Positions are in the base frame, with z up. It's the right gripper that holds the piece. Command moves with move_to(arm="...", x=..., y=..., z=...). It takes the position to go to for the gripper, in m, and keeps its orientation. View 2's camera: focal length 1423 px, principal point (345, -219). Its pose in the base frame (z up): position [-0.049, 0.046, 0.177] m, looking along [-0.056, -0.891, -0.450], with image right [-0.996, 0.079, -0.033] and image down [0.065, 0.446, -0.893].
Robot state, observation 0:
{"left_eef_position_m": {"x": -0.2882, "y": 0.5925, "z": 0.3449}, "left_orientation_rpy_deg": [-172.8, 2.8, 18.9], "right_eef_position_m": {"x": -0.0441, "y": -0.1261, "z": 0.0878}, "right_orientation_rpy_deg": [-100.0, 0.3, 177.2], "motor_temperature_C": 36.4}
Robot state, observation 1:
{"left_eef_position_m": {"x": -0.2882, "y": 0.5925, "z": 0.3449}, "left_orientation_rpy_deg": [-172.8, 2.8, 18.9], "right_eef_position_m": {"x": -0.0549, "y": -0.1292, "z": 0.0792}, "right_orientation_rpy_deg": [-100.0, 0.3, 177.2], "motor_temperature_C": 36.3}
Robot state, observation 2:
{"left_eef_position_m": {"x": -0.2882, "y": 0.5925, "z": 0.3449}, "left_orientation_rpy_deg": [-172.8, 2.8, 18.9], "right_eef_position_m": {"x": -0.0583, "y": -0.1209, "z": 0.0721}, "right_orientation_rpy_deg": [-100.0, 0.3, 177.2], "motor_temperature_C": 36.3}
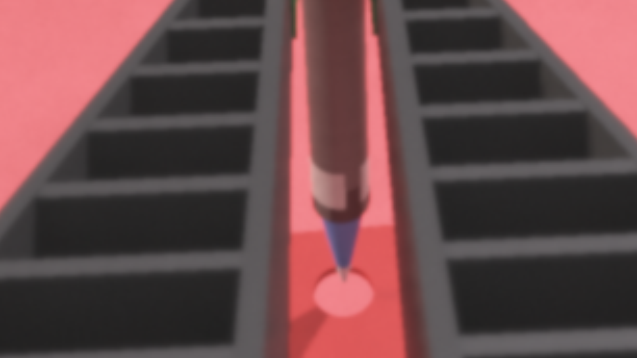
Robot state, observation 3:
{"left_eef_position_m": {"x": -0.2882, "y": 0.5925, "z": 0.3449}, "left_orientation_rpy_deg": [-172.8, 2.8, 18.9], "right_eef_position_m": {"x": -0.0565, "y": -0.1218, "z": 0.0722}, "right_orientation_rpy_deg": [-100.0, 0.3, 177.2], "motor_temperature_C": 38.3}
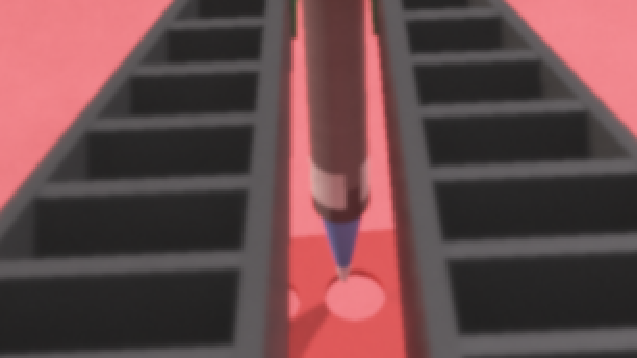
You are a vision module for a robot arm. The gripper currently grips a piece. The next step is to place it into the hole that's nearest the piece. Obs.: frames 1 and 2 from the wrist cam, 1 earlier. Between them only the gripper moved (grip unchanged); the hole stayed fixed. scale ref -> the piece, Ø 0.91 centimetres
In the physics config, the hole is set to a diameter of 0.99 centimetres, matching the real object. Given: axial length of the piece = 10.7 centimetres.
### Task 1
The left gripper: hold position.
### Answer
move_to(arm="left", x=-0.2882, y=0.5925, z=0.3449)
